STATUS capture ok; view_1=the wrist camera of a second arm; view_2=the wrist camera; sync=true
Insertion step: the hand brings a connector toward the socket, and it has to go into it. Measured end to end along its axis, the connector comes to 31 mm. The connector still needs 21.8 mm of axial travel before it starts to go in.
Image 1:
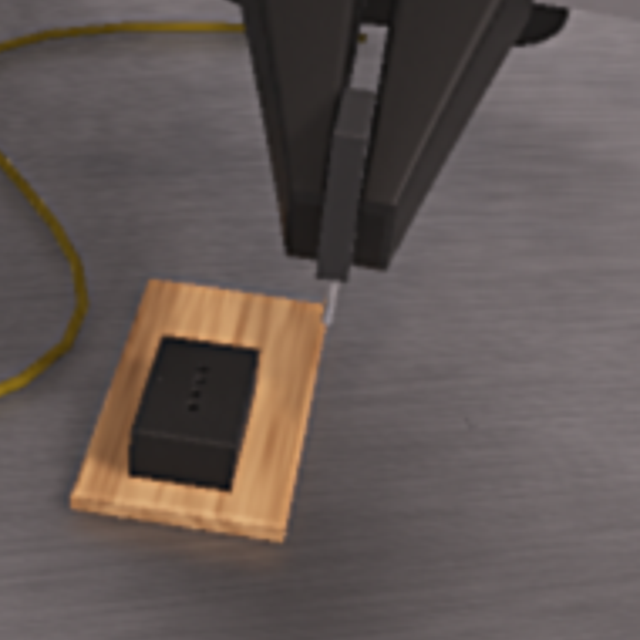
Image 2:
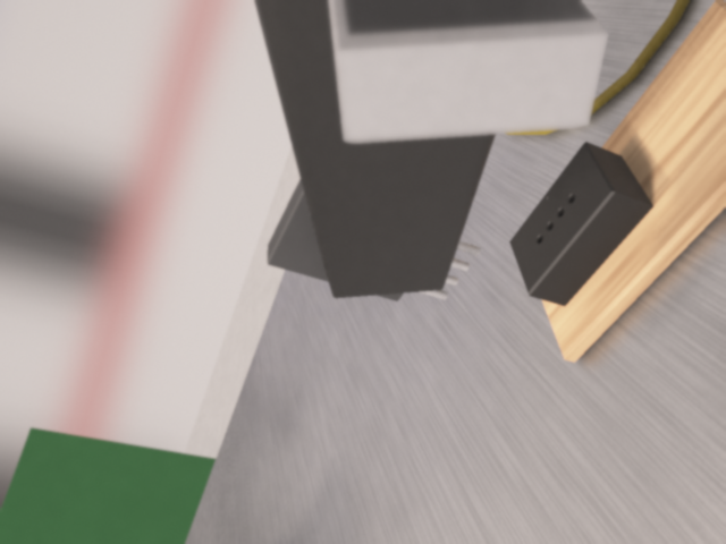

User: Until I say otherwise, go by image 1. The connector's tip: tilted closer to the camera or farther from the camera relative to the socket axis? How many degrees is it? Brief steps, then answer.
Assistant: If it were straight, the connector would be seen about 57° from end-on
It's seen about 58° from end-on
Its rear end leans 58 - 57 = 1° farther from the camera, so its tip points closer to the camera
Answer: 1° closer

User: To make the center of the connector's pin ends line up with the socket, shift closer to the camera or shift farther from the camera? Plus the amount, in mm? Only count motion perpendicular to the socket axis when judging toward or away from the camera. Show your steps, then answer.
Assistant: Image 1: tip at [330, 302], socket at [197, 386]
Image 2: tip at [461, 274], socket at [555, 219]
Let g be the gap along the axis, d the offset away from image 1's camera, and s the offset to the right in image 1
s ≈ 18.2 mm
In image 1 it looks 13.6 mm out along the axis: 0.81 g + 0.58 d - 0.02 s = 13.6
In image 2 it looks 13.3 mm across the axis (down is positive): -0.91 d + 0.42 s = 13.3
Solving: g = 21.7 mm, d = -6.2 mm
Answer: 6.2 mm farther

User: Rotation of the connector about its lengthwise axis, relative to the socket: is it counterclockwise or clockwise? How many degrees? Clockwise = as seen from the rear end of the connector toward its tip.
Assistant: 0°
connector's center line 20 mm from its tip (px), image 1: [346, 180]
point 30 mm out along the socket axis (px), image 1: [211, 218]
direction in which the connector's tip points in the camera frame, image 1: [-0.07, 0.73, 0.68]
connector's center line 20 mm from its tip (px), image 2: [350, 239]
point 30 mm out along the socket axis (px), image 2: [415, 170]
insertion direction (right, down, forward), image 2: [0.90, 0.26, 0.34]
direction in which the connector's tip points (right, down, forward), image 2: [0.90, 0.27, 0.34]
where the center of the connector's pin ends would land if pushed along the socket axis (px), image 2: [569, 306]
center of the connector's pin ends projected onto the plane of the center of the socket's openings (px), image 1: [314, 423]

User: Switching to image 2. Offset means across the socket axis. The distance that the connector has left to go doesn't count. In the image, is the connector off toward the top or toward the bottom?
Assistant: Bottom
